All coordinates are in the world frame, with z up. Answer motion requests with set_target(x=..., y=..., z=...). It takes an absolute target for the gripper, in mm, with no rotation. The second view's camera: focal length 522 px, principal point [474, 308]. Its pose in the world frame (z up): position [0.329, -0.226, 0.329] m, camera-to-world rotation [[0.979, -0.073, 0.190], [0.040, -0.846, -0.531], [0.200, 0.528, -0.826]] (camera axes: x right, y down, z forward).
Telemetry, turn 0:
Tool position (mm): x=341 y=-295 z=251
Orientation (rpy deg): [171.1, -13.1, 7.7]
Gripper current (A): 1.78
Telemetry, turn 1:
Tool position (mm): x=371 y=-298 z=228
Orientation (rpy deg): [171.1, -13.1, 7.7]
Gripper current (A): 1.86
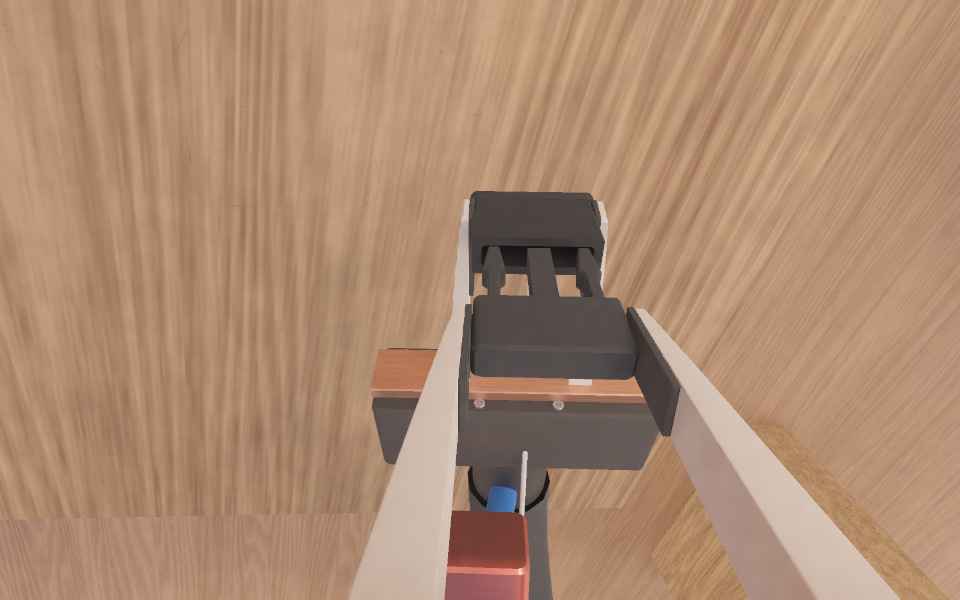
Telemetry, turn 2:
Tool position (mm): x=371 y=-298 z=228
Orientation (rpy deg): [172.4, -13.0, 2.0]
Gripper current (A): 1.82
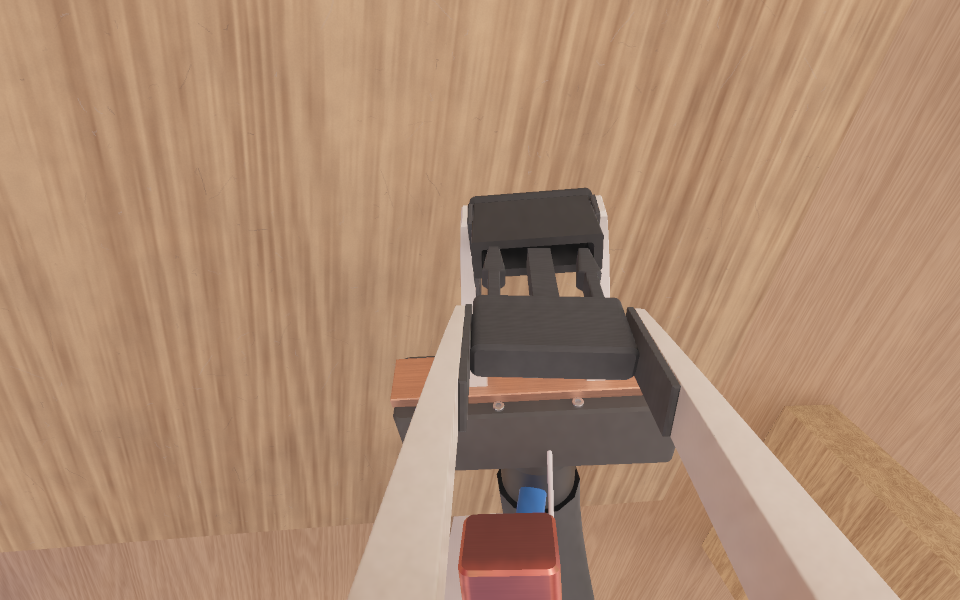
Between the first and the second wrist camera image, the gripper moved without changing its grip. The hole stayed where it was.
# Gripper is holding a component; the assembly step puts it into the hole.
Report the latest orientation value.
[172.4, -13.0, 2.0]
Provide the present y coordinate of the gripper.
-298
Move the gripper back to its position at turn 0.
set_target(x=341, y=-295, z=251)
